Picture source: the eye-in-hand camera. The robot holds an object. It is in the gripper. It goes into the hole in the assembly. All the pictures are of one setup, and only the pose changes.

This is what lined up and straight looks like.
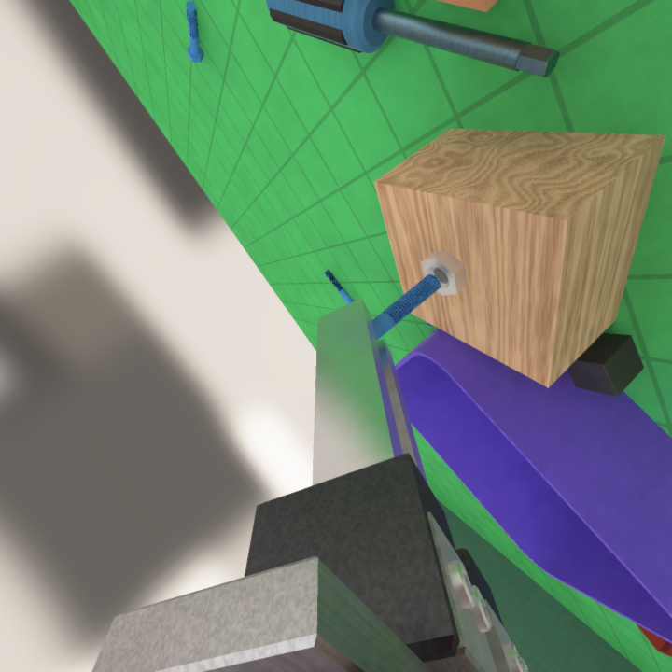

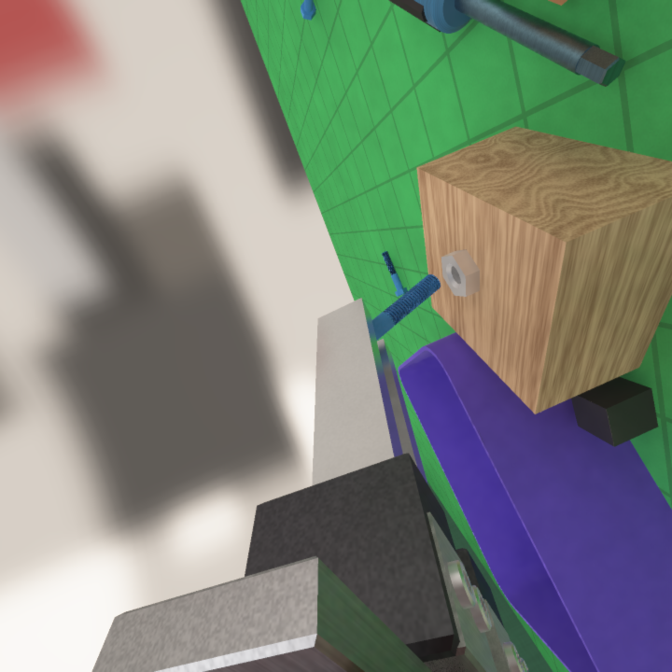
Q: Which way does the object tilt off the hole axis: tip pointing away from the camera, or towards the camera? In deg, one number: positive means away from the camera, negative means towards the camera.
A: 11
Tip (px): (434, 281)
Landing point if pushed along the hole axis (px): (451, 273)
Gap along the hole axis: 8 mm
